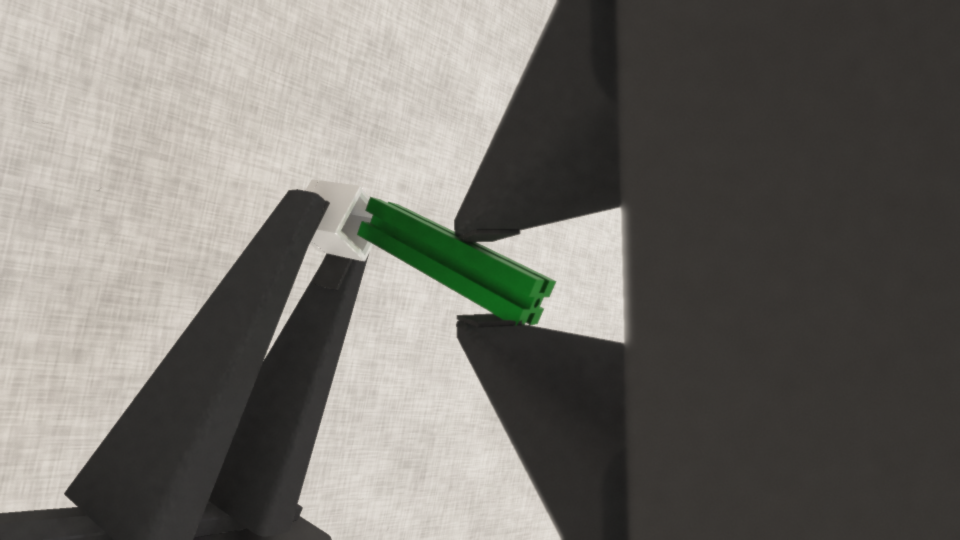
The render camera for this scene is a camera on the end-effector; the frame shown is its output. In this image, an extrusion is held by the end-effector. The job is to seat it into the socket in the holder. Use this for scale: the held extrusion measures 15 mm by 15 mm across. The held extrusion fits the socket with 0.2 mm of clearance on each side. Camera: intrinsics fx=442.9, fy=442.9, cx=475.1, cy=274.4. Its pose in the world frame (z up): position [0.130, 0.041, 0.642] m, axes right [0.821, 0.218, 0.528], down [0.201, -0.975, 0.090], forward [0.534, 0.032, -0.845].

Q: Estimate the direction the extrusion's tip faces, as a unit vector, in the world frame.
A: [-0.44, 0.25, -0.86]

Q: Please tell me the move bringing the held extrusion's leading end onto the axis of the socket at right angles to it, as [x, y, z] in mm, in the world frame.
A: [-0.1, -3.2, 0.1]

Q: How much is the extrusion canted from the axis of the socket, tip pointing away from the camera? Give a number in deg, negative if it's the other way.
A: 8

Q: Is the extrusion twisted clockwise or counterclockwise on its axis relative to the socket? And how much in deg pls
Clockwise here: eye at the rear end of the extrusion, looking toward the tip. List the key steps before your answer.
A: Across its tip, its midline runs from (371, 237) to (384, 200)
Matched to the socket, that would run from (365, 234) to (390, 204)
So it's rolled about 27° counterclockwise
=> counterclockwise, 27 deg

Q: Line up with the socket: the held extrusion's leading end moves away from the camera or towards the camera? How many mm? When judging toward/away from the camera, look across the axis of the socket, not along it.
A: towards, 0.5 mm

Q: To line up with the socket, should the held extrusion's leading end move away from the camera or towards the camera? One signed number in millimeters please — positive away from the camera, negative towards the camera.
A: -0.5

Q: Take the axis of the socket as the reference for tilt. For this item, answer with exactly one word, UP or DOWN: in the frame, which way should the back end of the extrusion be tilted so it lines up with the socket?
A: UP

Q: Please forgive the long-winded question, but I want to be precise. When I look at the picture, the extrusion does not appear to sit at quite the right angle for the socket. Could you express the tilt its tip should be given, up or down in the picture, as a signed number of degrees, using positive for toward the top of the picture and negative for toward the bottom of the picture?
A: -14°

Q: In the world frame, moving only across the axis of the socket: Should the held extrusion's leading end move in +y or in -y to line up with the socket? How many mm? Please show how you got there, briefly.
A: Move down in the image ≈ 3.2 mm, along [0.10, -0.99, -0.07]
Move away from the camera ≈ -0.5 mm, along [0.83, 0.12, -0.54]
y: 3.2 × -0.99 + -0.5 × 0.12 = -3.2 mm
=> -y, 3.2 mm

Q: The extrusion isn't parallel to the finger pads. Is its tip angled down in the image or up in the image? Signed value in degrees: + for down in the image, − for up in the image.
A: -25

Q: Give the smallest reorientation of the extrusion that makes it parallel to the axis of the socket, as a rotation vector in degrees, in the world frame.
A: [-12, 6, 8]

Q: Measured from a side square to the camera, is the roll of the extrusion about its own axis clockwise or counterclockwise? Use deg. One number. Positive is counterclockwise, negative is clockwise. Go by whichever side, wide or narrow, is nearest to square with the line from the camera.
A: 11

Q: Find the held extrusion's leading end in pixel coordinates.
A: (378, 218)

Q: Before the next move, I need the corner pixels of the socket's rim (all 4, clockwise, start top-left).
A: (361, 196), (381, 219), (364, 251), (343, 230)

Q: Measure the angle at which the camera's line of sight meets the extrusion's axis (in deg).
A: 46 deg

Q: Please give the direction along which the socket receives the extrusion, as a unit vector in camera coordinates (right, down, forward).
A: [-0.89, -0.19, 0.42]

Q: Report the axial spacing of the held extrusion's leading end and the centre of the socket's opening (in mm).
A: 6.1 mm

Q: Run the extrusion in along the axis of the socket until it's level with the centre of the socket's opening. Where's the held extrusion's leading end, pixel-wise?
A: (365, 216)

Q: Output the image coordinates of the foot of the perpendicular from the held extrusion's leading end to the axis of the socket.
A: (375, 227)

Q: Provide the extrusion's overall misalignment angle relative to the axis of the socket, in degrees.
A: 16 deg
